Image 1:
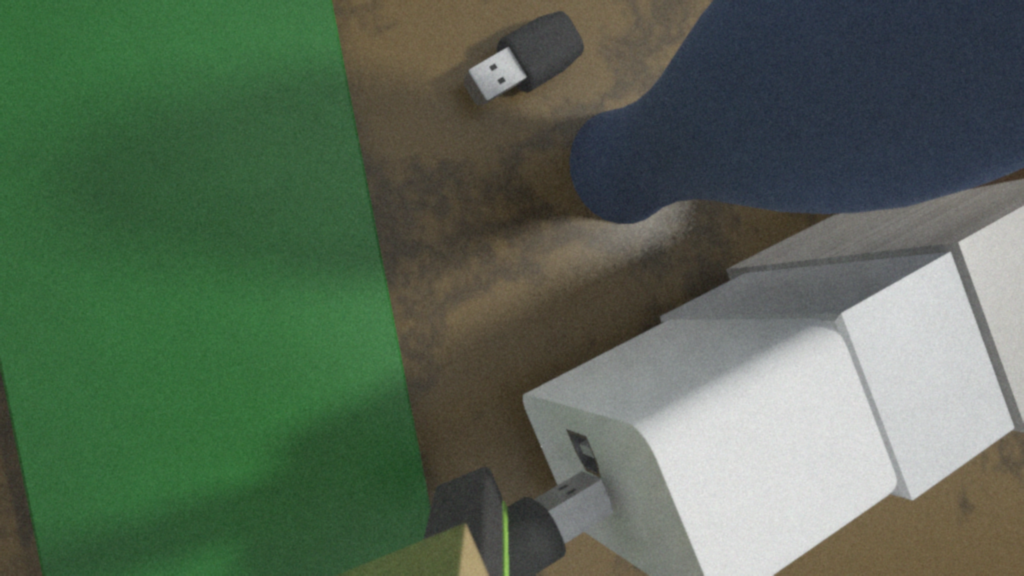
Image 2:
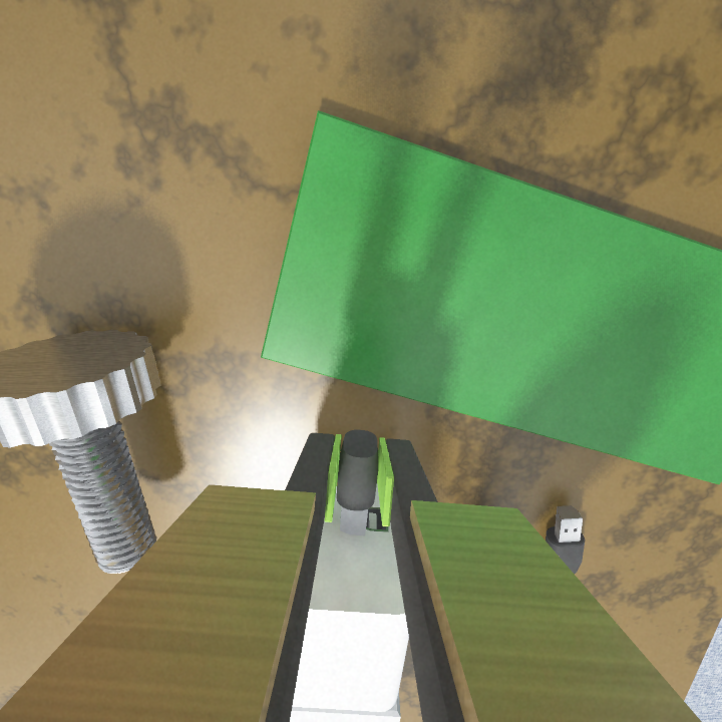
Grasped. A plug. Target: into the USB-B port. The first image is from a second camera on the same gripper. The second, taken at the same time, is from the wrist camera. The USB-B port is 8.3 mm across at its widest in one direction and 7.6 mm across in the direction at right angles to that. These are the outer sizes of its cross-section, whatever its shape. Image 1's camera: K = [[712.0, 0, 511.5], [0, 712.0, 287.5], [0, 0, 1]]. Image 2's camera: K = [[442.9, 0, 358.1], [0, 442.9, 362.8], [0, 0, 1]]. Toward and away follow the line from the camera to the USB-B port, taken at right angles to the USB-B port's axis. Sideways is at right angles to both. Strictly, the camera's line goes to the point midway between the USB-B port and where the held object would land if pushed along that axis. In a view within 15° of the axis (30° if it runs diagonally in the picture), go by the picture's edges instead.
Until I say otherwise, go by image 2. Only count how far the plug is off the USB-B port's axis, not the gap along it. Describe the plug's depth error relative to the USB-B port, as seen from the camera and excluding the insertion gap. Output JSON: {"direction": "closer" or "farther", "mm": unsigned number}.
{"direction": "closer", "mm": 5.2}
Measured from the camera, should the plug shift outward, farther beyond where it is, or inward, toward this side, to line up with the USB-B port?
Outward
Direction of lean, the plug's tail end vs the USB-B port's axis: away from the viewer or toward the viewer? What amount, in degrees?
Toward, 2 deg
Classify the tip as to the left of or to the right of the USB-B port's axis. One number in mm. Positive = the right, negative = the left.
-5.8
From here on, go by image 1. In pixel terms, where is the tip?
(599, 492)
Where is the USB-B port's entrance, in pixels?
(584, 453)
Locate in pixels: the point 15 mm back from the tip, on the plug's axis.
(532, 533)
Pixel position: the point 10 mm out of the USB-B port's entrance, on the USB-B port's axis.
(540, 478)
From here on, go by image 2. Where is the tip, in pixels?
(352, 524)
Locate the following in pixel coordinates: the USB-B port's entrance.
(373, 518)
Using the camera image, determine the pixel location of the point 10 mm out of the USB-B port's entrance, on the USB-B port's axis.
(376, 492)
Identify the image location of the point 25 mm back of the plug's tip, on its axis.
(359, 456)
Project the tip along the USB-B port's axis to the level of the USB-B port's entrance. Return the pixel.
(352, 529)
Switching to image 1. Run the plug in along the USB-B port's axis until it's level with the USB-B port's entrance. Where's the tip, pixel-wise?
(607, 487)
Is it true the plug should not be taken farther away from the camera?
No
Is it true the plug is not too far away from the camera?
Yes
